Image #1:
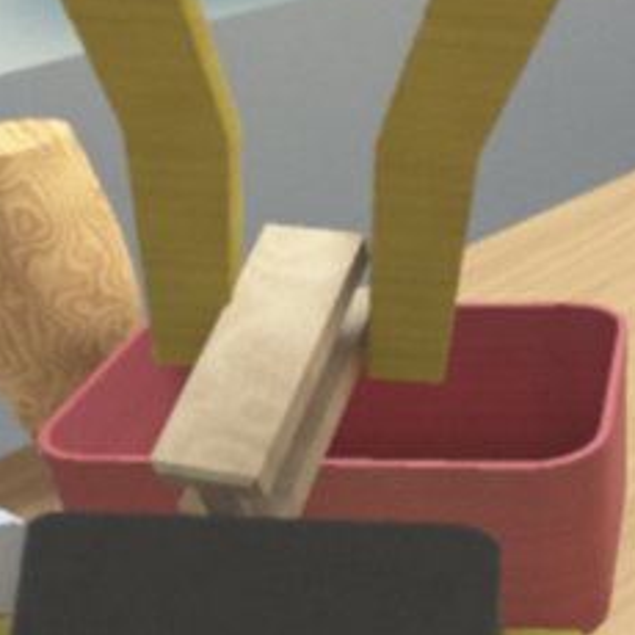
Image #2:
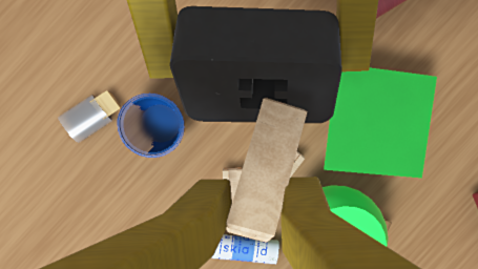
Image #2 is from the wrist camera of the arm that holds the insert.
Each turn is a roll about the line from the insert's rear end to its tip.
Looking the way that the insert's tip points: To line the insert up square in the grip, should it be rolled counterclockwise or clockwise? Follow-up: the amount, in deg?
Counterclockwise, 12°

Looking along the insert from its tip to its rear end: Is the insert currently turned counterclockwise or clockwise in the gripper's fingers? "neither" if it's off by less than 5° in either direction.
Counterclockwise

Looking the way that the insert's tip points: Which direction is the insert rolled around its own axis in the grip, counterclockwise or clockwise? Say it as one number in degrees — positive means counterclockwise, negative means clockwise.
-12
